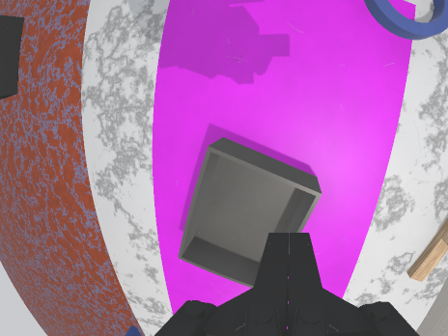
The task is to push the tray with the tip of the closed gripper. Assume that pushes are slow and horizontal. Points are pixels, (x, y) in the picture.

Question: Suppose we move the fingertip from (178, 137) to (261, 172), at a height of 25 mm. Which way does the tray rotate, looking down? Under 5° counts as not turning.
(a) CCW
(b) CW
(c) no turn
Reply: b
